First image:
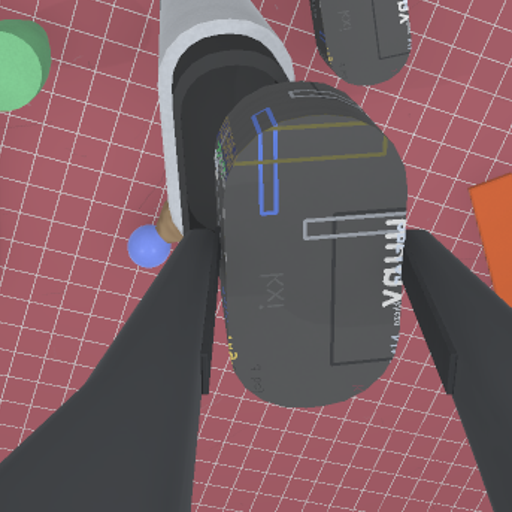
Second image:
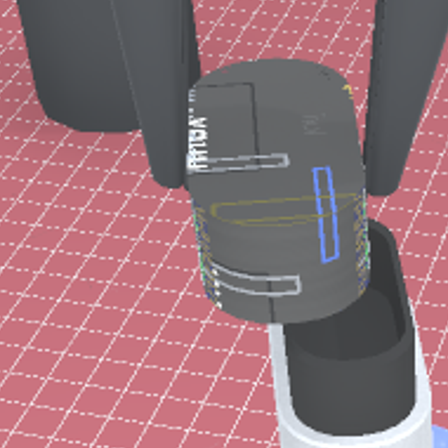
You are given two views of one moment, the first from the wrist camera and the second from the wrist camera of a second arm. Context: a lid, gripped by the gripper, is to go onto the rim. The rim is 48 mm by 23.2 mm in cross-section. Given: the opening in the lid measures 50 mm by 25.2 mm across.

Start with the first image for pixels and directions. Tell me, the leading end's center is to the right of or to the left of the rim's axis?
right
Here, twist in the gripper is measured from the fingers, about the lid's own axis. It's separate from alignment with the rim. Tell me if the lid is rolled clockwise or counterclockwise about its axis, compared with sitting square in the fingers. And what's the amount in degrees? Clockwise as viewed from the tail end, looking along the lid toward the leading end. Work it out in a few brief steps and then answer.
Across its leading end, its midline runs from [217, 224] to [370, 212]
Square in the fingers, that would run from [217, 222] to [369, 214]
So it's rolled about 1° counterclockwise
Answer: counterclockwise, 1°
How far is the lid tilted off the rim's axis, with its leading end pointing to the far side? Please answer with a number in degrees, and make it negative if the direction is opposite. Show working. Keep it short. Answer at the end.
Leading end at [294, 218]
20 mm back along its center line: [315, 272]
If it were straight, that would be at [315, 272]
The difference has a component of 0.0 px to the far side
At about 5.24 px/mm, that's 0.0 / 5.24 = 0.0 mm
Its tail end leans asin(0.0 / 20) = 0° that way
Answer: 0
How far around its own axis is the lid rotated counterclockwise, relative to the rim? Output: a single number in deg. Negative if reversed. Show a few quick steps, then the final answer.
Across its leading end, its midline runs from [217, 224] to [370, 212]
Matched to the rim, that would run from [217, 225] to [370, 211]
So it's rolled about 1° clockwise
Answer: -1
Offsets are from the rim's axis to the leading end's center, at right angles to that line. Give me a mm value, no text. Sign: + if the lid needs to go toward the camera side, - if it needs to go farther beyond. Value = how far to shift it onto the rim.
10.0
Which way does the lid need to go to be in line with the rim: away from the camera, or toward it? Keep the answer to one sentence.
It needs to go toward the camera.
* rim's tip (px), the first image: [237, 170]
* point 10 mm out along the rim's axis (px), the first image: [242, 191]
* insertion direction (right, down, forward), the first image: [-0.12, -0.33, 0.94]
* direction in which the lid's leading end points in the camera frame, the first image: [-0.12, -0.33, 0.94]
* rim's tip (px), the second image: [342, 287]
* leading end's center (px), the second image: [282, 233]
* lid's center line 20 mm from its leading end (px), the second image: [273, 136]
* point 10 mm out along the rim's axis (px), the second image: [339, 242]
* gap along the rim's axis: 7.6 mm
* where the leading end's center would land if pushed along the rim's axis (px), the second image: [286, 268]
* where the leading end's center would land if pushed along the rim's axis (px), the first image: [287, 201]
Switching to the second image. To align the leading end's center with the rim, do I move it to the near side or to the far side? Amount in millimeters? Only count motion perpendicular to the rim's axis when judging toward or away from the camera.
near side, 7.4 mm
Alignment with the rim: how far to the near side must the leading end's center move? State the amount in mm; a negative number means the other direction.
+7.4
